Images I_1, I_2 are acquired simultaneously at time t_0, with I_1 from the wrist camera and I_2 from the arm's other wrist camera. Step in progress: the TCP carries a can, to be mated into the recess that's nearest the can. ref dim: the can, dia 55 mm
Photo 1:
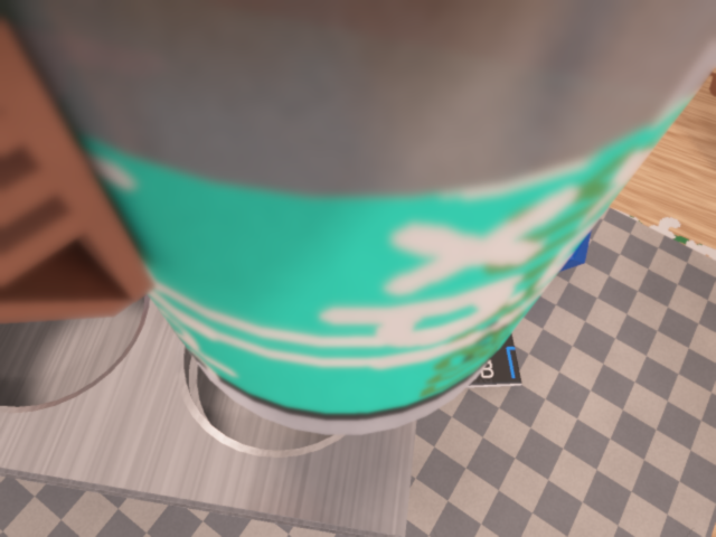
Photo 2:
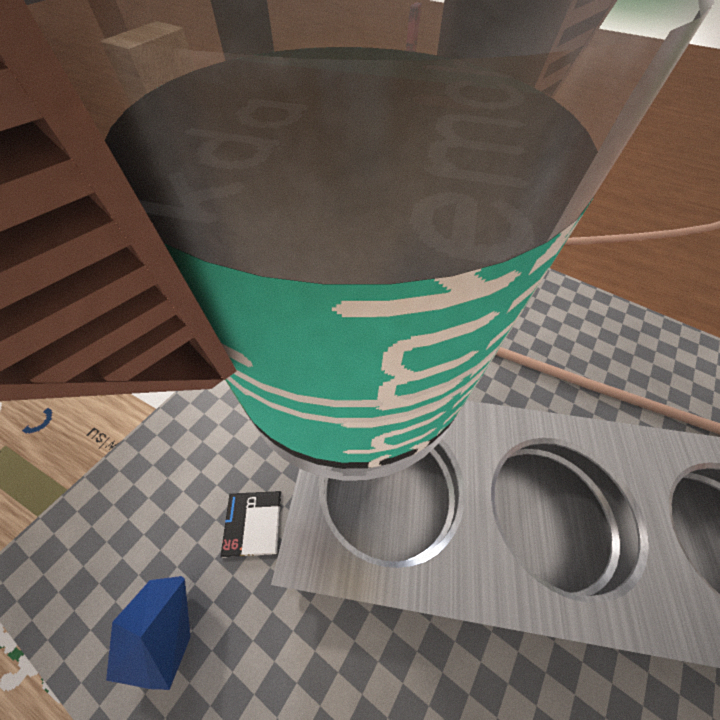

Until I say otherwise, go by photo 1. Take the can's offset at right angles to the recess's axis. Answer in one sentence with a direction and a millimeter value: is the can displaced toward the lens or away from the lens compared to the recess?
It is displaced 15.0 mm toward the lens.

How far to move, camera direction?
15.0 mm away from the camera.

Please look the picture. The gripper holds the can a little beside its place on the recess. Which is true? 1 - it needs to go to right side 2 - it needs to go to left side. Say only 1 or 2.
2

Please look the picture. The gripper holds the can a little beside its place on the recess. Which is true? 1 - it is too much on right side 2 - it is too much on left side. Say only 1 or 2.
1

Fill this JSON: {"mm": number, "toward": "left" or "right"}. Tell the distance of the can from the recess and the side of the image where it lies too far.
{"mm": 14.3, "toward": "right"}
